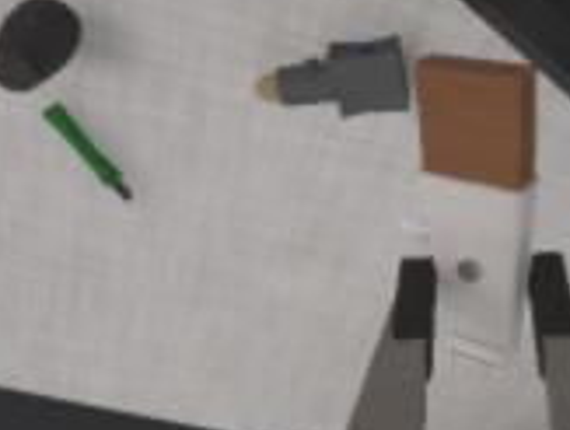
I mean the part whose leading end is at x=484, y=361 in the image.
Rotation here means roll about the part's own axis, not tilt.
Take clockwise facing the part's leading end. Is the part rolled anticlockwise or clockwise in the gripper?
anticlockwise
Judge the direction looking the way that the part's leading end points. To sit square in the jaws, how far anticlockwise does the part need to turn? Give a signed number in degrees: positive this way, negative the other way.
30
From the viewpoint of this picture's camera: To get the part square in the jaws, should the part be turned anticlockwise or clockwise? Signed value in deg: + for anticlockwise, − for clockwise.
30
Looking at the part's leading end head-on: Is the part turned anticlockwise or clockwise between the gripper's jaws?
anticlockwise
